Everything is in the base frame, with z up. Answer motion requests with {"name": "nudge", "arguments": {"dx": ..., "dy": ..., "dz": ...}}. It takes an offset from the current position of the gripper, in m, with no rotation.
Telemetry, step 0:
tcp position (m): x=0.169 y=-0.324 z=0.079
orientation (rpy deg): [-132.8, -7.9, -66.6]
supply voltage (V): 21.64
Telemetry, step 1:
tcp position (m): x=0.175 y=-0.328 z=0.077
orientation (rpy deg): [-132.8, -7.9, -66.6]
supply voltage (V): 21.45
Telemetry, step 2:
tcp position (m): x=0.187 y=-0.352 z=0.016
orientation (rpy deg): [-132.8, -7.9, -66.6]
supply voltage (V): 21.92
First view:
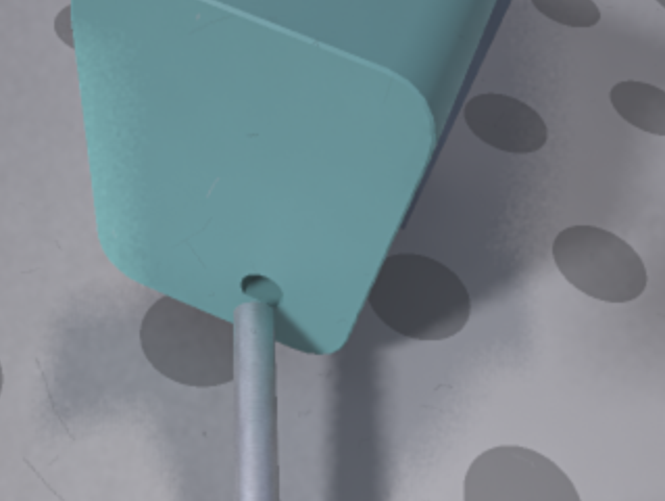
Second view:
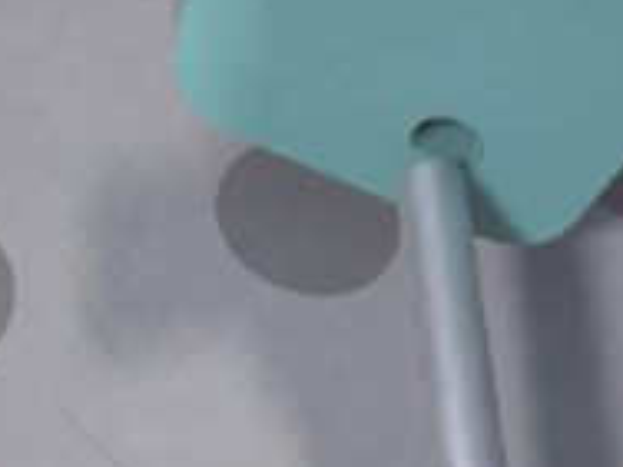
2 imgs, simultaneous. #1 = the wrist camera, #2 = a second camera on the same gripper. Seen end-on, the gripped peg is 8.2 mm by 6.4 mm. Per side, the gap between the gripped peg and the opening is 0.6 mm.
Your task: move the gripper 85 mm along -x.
{"name": "nudge", "arguments": {"dx": -0.085, "dy": 0.000, "dz": 0.000}}

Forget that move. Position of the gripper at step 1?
x=0.175 y=-0.328 z=0.077
